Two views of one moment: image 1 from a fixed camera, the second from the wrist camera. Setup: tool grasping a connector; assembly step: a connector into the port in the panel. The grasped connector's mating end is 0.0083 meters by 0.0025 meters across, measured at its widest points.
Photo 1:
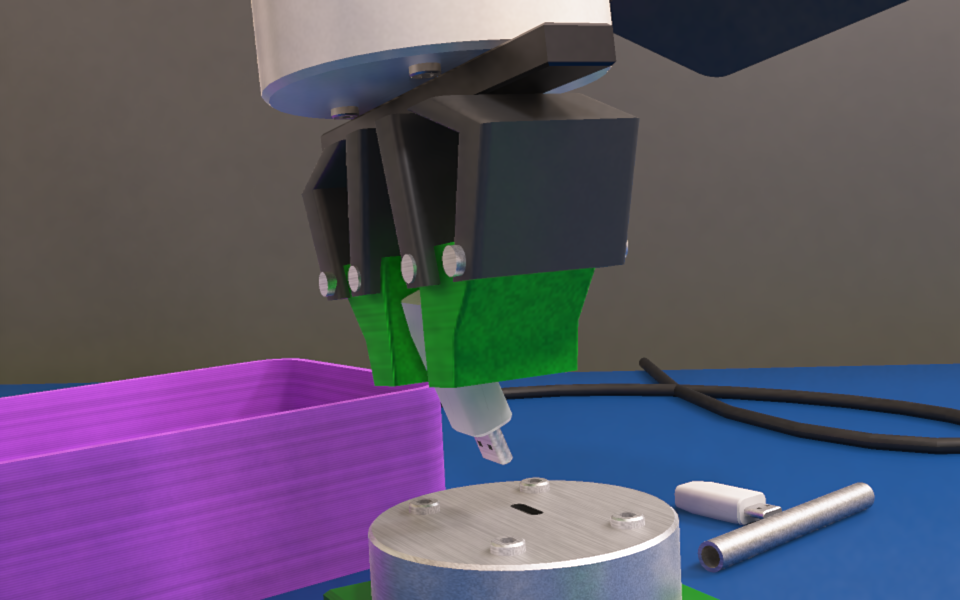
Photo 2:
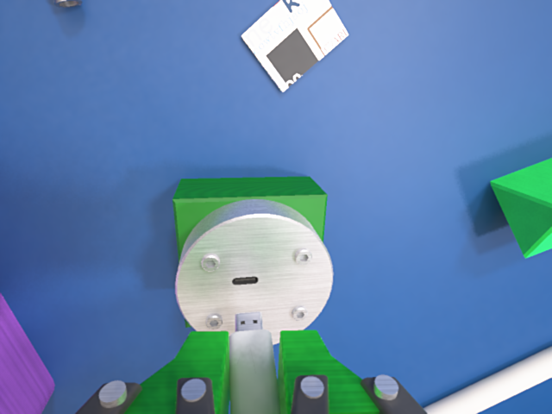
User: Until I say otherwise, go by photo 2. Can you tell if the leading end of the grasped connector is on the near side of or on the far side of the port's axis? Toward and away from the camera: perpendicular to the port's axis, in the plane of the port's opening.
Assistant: Far side
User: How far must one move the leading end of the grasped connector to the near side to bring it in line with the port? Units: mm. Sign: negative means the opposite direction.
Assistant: 5.2
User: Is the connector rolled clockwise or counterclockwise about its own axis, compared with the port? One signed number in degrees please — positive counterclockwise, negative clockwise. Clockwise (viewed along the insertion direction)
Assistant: -0.7
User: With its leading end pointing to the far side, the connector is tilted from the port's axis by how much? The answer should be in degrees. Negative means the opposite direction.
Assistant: -21.8
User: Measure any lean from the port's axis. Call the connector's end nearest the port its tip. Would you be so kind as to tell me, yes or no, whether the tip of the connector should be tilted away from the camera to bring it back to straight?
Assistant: Yes
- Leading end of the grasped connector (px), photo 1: (498, 458)
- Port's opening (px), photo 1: (526, 509)
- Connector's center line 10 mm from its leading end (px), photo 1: (476, 408)
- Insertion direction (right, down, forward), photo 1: [0.05, 0.99, 0.09]
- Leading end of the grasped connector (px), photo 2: (248, 313)
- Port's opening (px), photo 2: (245, 280)
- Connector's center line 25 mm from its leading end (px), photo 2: (255, 407)
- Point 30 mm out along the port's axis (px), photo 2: (254, 352)
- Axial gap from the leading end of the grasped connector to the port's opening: 9.9 mm
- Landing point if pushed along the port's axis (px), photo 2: (245, 294)
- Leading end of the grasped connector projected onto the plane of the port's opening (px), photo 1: (501, 514)
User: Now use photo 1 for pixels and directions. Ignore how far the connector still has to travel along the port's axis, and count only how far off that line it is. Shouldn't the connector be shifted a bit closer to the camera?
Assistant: No
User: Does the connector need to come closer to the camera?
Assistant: No.
